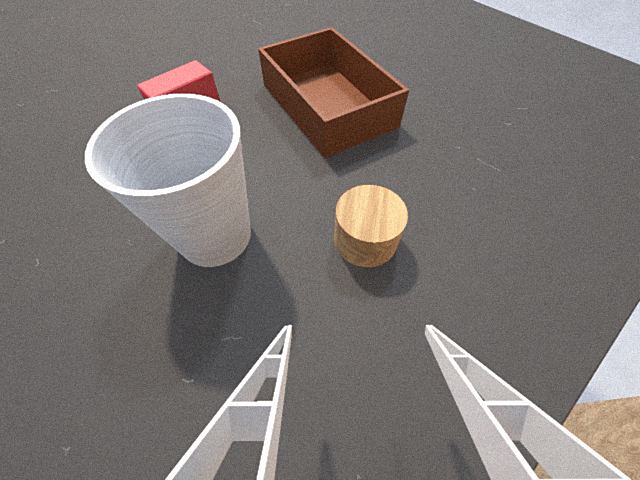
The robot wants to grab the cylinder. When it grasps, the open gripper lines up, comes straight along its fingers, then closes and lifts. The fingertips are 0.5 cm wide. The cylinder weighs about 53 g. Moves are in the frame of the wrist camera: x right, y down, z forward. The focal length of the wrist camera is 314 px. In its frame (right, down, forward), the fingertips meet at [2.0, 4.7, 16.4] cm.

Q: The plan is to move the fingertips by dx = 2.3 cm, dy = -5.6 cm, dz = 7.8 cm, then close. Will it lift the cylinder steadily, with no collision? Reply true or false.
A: true
